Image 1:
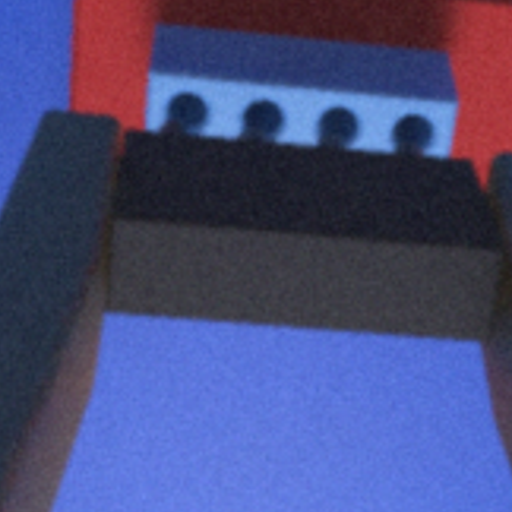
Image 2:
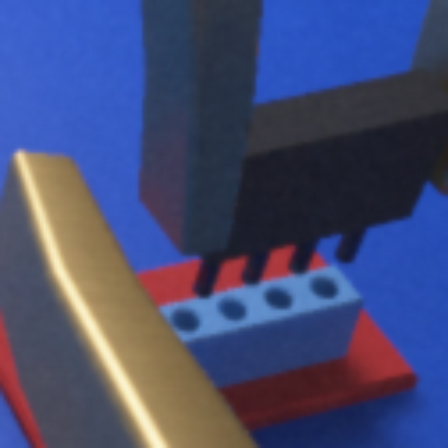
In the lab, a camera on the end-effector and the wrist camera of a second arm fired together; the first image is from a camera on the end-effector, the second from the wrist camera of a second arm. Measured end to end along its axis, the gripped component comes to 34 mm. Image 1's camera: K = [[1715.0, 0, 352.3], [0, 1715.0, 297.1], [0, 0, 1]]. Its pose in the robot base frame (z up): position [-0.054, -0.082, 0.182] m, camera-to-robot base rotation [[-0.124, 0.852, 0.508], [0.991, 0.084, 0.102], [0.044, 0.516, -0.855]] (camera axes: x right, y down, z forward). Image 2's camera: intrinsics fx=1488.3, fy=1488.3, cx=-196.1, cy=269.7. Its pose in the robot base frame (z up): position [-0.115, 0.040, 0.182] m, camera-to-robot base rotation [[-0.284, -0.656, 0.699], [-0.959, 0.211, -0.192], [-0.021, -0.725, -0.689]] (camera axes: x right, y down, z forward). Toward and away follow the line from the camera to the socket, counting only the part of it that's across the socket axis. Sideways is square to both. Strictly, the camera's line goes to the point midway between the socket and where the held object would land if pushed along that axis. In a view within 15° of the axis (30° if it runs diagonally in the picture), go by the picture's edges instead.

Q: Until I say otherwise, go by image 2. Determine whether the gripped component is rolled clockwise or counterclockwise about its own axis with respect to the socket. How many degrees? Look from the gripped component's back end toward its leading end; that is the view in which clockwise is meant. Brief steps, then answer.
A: Across its leading end, its midline runs from (194, 292) to (352, 254)
Matched to the socket, that would run from (194, 292) to (352, 254)
So it's rolled about 0°
Answer: 0°
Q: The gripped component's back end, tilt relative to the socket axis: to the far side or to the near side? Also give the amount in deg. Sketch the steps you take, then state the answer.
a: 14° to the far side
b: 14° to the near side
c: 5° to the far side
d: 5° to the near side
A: Leading end at (274, 273)
30 mm back along its center line: (327, 132)
If it were straight, that would be at (316, 116)
The difference has a component of 12.2 px to the near side
At about 4.33 px/mm, that's 12.2 / 4.33 = 2.8 mm
Its back end leans asin(2.8 / 30) = 5° that way, so its leading end points to the far side
Answer: d
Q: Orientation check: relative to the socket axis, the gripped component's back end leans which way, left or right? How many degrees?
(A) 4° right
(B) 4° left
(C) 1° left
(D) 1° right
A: A
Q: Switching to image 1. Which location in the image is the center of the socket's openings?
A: (300, 123)
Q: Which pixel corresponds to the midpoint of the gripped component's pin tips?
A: (290, 144)
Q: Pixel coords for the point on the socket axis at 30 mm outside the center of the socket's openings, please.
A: (306, 265)
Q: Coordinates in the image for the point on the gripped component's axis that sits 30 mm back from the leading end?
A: (303, 262)
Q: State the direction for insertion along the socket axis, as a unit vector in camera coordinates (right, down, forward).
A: [-0.04, -0.52, 0.86]
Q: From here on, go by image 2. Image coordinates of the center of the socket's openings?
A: (257, 303)
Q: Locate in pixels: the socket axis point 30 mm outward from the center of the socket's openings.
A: (296, 153)
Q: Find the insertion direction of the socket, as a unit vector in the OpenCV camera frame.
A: [0.02, 0.72, 0.69]
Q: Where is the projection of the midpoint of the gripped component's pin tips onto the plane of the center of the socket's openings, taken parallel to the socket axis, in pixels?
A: (265, 304)
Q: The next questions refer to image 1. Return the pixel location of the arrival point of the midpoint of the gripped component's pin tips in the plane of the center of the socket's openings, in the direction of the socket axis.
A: (290, 117)
